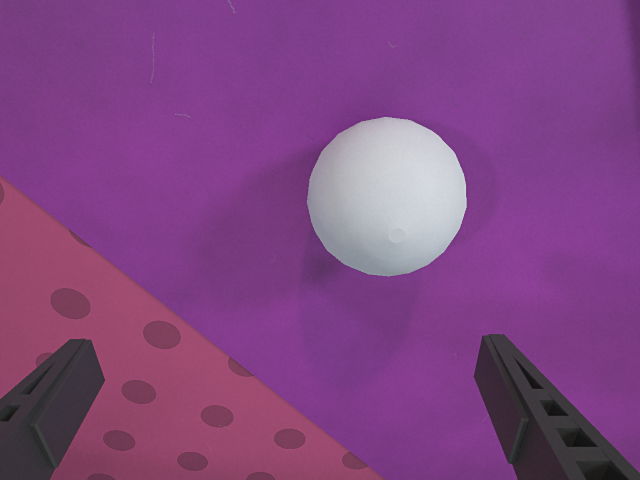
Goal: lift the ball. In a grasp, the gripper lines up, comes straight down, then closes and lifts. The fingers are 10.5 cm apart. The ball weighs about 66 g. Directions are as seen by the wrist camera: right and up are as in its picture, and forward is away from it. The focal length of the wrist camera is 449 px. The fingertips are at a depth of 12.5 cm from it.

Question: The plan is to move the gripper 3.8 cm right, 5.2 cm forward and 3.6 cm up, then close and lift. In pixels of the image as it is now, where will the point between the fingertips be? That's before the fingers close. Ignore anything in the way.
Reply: (392, 231)

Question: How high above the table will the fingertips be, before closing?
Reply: 3.3 cm

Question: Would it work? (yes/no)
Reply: yes
